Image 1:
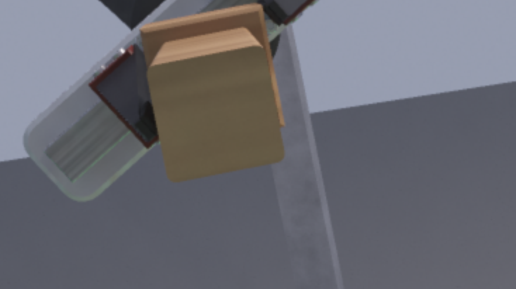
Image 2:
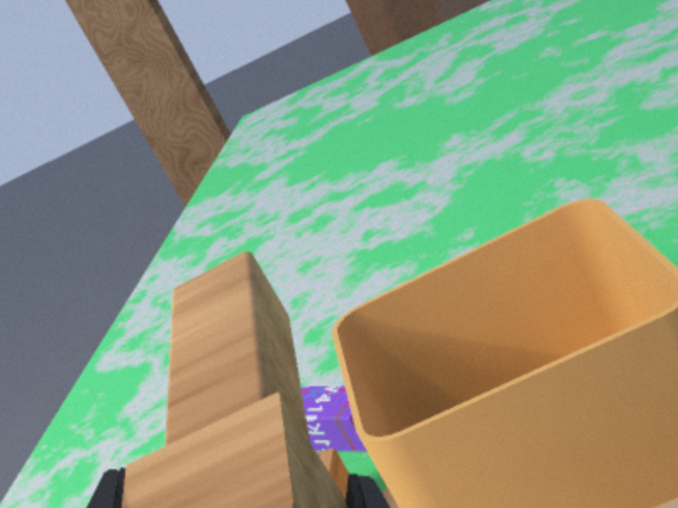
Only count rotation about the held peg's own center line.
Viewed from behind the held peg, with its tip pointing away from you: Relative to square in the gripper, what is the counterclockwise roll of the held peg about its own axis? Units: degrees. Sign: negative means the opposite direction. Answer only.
31.0
